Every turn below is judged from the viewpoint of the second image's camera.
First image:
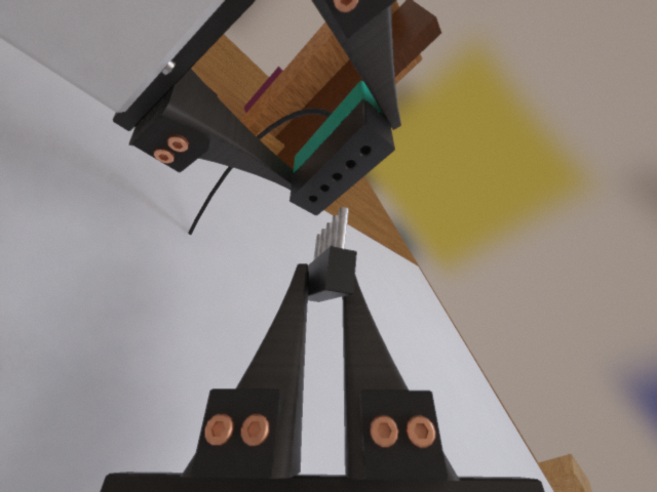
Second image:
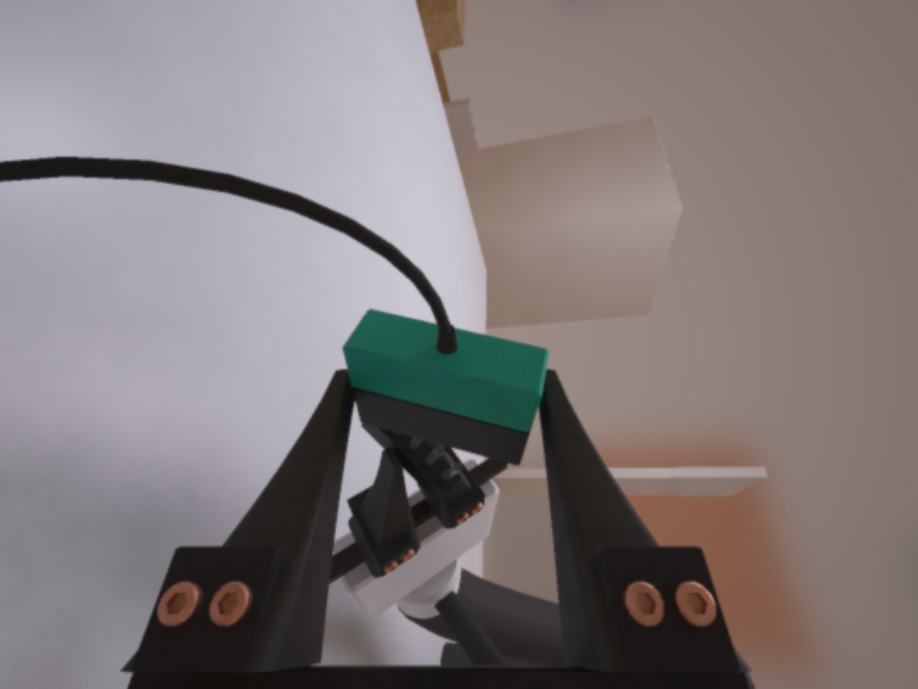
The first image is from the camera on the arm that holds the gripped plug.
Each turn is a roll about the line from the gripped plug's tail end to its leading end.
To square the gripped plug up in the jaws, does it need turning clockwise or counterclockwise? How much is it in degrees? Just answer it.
clockwise, 17°
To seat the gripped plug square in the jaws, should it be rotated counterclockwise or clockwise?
clockwise
